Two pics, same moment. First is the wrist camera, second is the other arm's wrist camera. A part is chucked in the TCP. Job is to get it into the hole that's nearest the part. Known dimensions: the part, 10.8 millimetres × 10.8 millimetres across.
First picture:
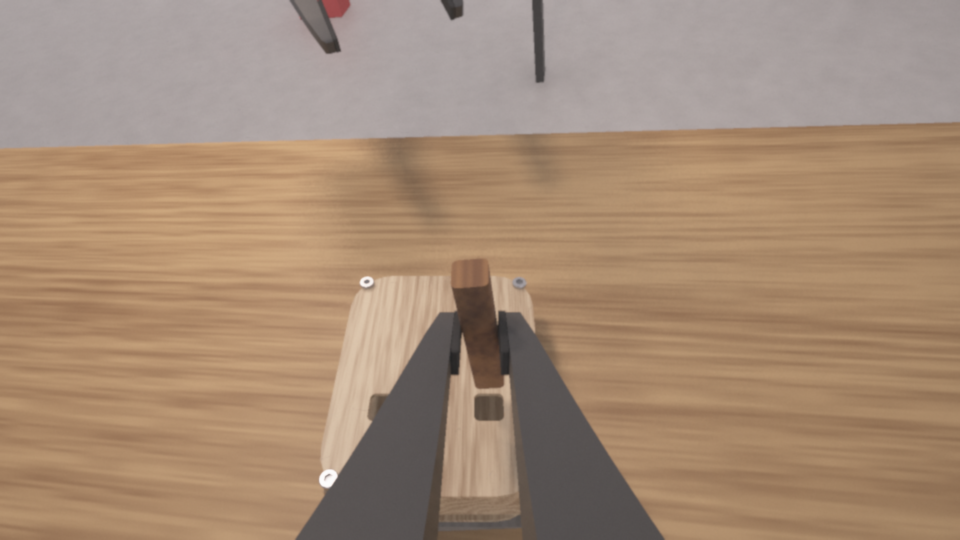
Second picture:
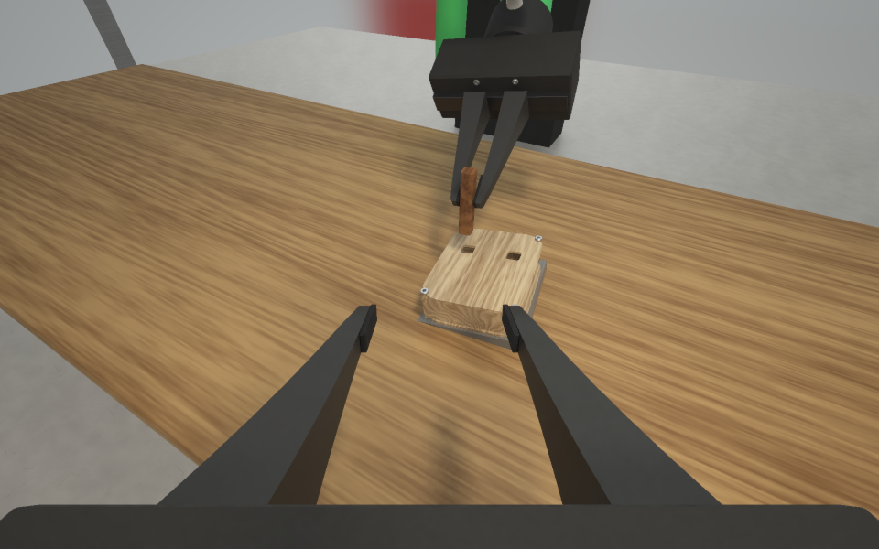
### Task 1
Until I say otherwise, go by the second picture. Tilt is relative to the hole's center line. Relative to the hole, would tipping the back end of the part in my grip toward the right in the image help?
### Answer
No

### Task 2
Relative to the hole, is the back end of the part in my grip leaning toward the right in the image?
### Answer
Yes

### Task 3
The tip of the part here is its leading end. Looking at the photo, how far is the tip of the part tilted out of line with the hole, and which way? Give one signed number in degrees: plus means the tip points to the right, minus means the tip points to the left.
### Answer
-6°

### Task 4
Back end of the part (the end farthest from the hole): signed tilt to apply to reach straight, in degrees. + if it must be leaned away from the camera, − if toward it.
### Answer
2°

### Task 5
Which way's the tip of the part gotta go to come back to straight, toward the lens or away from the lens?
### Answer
Toward

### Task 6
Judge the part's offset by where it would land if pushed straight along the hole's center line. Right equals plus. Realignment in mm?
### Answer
0.6 mm

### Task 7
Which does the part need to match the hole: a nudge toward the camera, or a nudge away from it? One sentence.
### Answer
It needs a nudge away from the camera.
